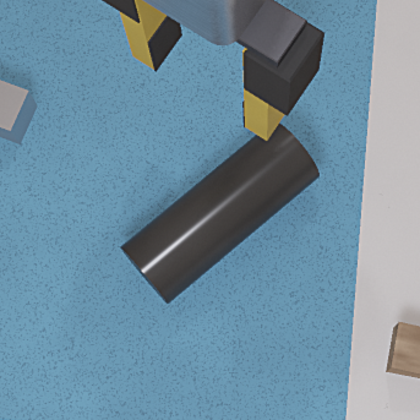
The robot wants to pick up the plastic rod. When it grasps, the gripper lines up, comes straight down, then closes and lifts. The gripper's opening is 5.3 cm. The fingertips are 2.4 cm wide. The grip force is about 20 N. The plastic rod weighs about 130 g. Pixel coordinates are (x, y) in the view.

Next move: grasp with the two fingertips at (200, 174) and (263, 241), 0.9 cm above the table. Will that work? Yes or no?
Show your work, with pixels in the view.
Way in: clear.
The fingers overlap it by 3.2 cm from their tips.
Width at the pads: 4.1 cm
Once gripped, the pads press on it head-on.
Weight: about 130 g
Center of mass: (220, 211), 0.8 cm horizontally from the middle of where it's gripped
The pads can hold that.
Answer: Yes
